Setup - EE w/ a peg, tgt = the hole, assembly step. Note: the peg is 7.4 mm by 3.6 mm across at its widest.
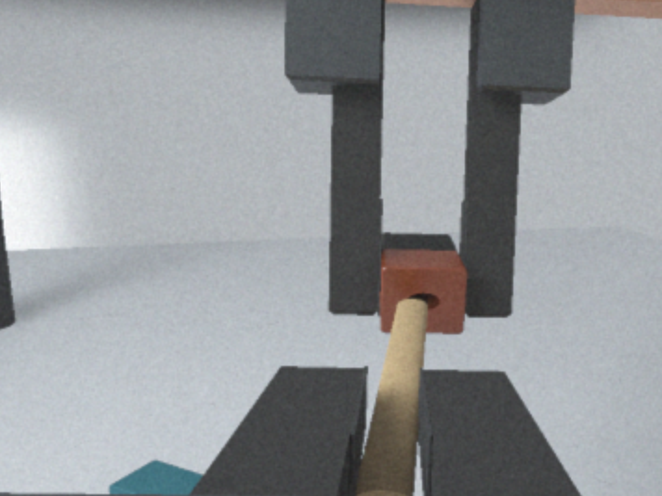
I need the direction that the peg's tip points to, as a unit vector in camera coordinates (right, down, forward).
[0.01, -0.24, 0.97]
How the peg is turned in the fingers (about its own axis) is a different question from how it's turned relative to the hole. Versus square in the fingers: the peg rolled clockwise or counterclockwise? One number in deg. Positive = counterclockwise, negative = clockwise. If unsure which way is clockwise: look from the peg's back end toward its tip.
0
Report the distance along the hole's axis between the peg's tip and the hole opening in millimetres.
6.9 mm
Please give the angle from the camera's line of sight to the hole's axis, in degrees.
19°
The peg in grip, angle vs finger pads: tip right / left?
Right
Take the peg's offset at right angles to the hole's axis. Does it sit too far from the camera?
No.
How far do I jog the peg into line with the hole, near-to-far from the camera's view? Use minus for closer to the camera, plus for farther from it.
+1.8 mm
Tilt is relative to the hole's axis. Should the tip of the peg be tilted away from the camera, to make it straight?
No
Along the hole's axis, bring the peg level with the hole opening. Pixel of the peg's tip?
[411, 297]
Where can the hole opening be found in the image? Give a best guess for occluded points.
[423, 301]
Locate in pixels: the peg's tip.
[412, 306]
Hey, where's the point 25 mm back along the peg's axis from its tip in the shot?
[407, 340]
